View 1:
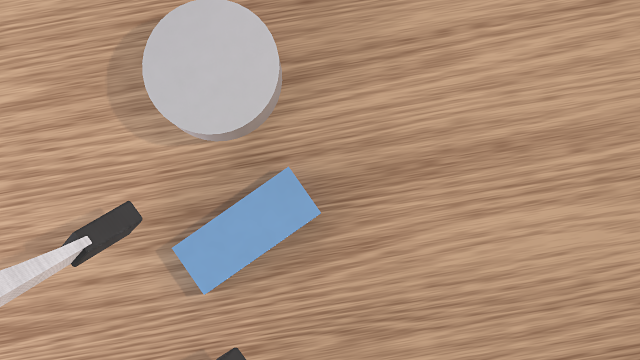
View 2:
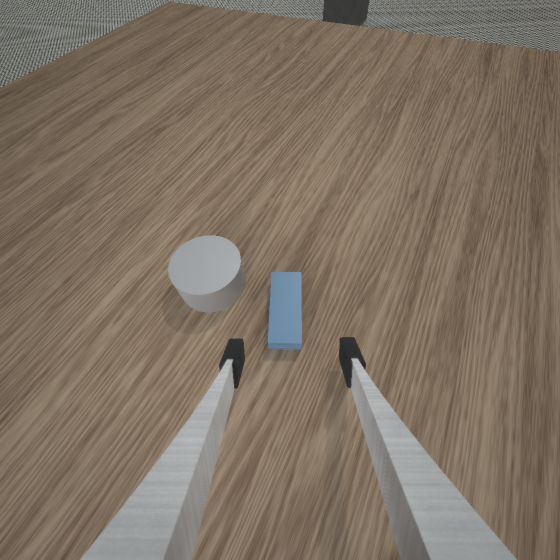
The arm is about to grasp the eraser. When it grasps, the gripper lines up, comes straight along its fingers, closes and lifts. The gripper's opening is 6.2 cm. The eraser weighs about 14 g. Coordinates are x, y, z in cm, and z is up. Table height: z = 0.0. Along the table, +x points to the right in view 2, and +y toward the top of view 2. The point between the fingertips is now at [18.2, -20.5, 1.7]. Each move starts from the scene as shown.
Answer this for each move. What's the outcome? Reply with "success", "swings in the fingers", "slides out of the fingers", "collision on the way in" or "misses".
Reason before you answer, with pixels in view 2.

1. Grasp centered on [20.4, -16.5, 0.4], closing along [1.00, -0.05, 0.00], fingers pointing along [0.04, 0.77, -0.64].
Open fingertips: [278, 302] and [360, 304]
Their height above the table: 0.4 cm
Way in: a finger hits the eraser at [274, 327].
Answer: collision on the way in

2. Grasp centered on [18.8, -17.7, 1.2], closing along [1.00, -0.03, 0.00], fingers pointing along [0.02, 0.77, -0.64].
Open fingertips: [255, 313] and [341, 314]
Their height above the table: 1.2 cm
Way in: clear.
The fingers overlap it by 1.0 cm from their tips.
Width at the pads: 2.4 cm
Once gripped, the pads press on it about 5° from head-on.
Weight: about 14 g
Center of mass: [285, 308]
The pads can hold that.
Answer: success

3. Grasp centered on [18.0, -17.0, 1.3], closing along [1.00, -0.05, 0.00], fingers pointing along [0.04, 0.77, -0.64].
Open fingertips: [245, 303] and [329, 305]
Their height above the table: 1.3 cm
Way in: clear.
The fingers overlap it by 0.8 cm from their tips.
Width at the pads: 2.2 cm
Once gripped, the pads press on it head-on.
Weight: about 14 g
Center of mass: [285, 308]
The pads can hold that.
Answer: success
